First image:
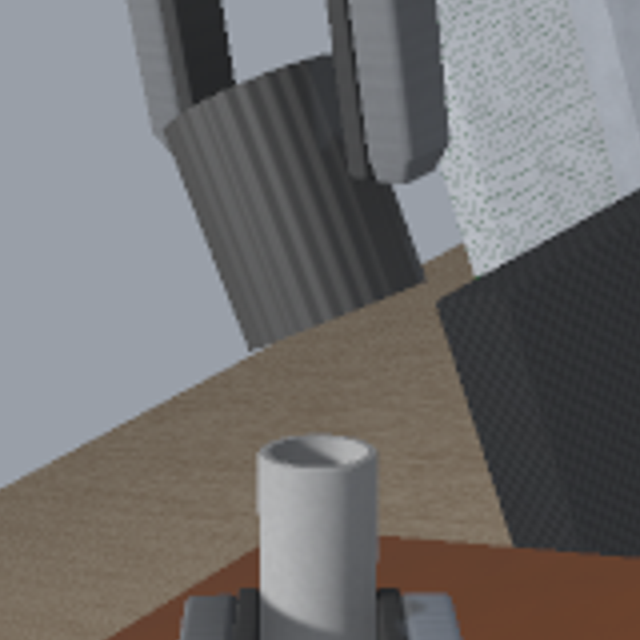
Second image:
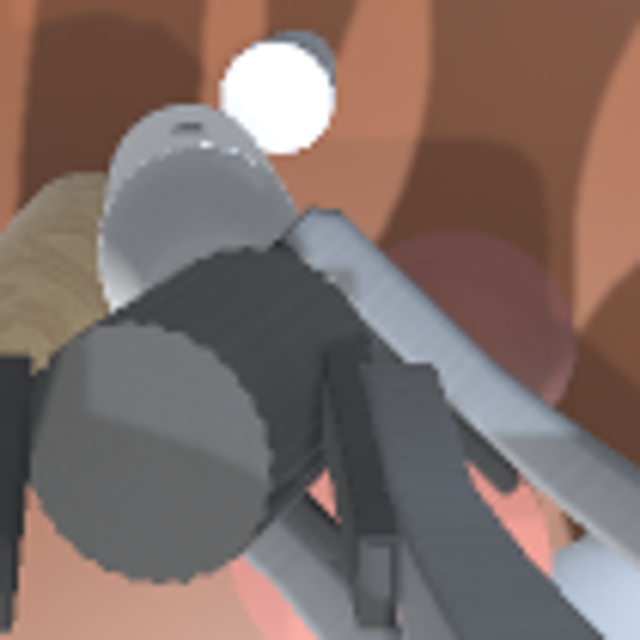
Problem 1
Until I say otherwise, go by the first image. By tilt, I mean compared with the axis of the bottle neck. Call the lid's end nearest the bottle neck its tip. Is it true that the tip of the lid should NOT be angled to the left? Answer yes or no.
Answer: no
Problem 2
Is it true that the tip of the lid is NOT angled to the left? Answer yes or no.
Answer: yes
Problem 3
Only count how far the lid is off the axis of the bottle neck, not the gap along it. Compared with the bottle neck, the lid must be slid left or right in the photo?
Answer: Left
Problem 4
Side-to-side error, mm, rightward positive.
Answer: 1.6 mm
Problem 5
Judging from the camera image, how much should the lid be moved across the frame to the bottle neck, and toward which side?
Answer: 1.6 mm toward the left
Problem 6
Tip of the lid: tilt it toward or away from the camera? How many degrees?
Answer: Away, 12°
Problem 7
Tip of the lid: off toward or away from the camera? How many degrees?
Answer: Toward, 12°
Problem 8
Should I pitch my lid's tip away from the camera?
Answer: Yes.
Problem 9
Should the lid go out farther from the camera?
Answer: Yes
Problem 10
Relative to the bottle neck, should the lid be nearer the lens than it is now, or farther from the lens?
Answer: Farther
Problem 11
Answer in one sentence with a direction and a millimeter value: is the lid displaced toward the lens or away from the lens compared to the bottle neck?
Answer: It is displaced 1.4 mm toward the lens.
